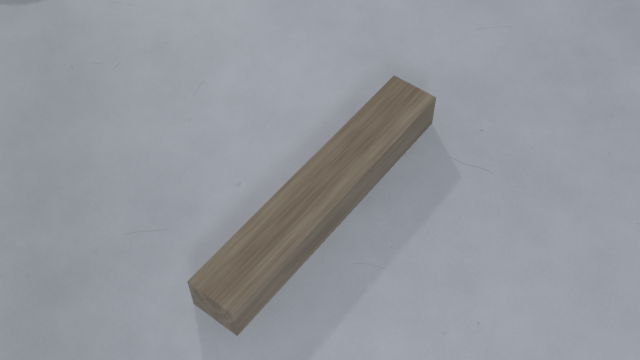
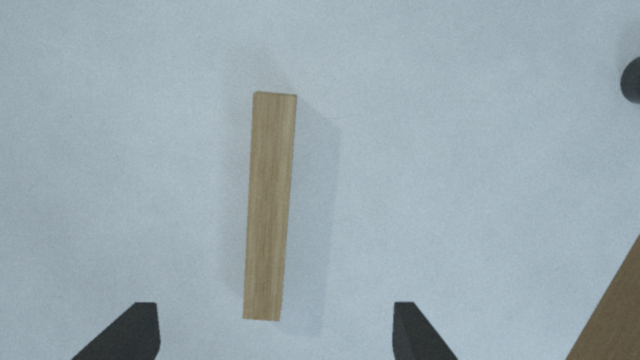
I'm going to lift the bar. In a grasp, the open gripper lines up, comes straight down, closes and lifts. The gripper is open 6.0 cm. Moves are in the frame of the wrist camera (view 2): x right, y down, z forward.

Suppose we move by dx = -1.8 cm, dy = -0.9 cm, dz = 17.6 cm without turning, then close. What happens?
It's held firmly, and lifts cleanly.
